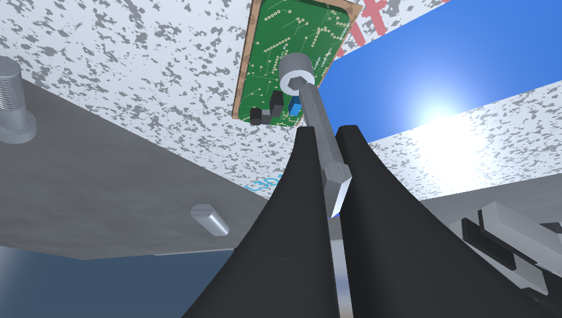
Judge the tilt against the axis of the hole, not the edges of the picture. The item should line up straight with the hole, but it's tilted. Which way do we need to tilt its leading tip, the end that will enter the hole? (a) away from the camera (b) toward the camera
b
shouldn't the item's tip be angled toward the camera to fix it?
yes
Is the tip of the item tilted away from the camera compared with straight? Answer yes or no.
yes
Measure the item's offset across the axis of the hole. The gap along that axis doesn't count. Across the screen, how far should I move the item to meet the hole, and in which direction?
3.1 mm to the left
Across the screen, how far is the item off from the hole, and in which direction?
3.1 mm to the right
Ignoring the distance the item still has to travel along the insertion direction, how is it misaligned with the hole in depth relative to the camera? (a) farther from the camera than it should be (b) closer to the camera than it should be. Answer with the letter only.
b
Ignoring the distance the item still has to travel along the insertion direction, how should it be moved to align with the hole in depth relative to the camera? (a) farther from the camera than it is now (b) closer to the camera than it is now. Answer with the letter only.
a
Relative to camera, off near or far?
Near
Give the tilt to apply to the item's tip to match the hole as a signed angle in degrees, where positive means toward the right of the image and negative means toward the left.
+5°
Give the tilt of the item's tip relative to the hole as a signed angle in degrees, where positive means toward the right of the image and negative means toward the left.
-5°
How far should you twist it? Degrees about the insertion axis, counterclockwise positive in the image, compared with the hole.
-15
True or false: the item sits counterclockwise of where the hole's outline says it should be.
True.
